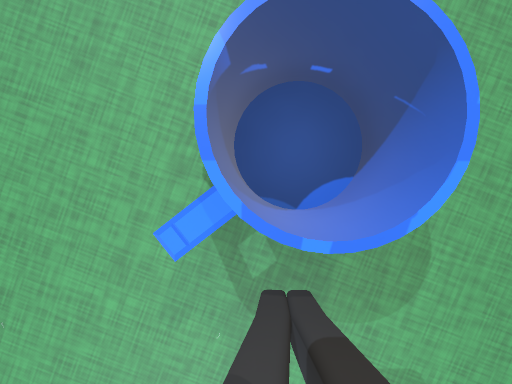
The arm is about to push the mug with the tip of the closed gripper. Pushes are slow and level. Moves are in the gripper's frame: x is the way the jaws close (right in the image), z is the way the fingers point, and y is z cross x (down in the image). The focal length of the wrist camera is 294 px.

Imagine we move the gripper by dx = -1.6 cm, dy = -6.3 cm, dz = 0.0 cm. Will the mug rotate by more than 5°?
Yes

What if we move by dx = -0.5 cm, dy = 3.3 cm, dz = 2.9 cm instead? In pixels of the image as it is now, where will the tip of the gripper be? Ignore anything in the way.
(270, 347)

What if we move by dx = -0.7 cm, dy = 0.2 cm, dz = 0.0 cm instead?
(268, 311)

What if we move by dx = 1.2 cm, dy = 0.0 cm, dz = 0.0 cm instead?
(316, 307)
